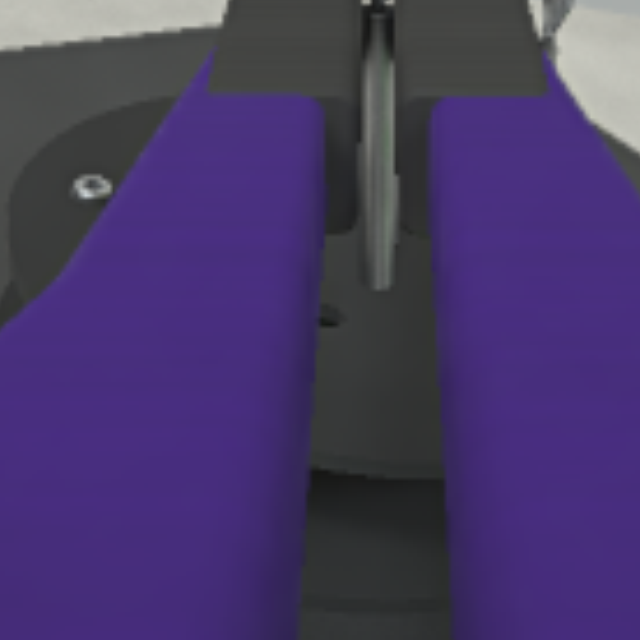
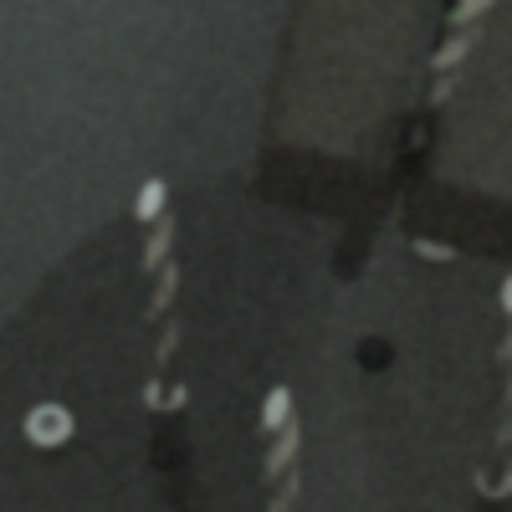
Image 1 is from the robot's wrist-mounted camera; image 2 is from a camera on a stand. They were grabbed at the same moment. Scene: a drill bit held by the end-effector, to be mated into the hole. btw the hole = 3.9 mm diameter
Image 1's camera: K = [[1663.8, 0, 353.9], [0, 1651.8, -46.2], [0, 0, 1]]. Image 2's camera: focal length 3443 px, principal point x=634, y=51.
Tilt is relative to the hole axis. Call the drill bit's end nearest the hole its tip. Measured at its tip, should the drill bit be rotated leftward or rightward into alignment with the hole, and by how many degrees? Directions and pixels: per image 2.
Rightward, 11°

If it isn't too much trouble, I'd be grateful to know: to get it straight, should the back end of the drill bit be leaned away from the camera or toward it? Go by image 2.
Away

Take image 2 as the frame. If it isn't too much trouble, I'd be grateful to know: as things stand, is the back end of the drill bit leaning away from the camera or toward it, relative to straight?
Toward

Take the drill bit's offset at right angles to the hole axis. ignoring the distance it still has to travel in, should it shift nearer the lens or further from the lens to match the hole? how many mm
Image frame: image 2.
nearer the lens, 4.9 mm

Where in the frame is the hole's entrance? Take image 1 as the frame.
x=324, y=315

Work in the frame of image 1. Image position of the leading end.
x=377, y=283

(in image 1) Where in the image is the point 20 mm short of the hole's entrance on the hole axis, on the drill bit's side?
x=367, y=126

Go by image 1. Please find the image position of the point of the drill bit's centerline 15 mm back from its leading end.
x=377, y=129

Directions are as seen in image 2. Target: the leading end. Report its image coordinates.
x=345, y=265

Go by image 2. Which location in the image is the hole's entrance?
x=375, y=353

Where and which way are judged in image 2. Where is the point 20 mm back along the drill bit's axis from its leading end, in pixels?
x=392, y=169

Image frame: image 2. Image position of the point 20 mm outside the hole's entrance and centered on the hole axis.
x=379, y=242

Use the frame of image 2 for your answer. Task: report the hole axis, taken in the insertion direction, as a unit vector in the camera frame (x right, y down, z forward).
[-0.08, 0.54, 0.83]

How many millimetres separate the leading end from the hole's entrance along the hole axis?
7.1 mm

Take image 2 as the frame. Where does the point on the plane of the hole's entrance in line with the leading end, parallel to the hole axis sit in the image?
x=344, y=304

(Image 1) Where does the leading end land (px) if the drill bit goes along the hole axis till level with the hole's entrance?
x=361, y=349

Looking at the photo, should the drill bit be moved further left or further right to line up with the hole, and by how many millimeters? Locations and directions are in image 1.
Further left, 4.0 mm

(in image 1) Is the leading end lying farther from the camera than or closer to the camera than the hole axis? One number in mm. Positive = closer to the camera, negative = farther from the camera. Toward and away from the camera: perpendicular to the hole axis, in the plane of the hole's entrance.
4.1

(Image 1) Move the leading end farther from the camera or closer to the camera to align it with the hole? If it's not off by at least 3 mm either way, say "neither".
Farther
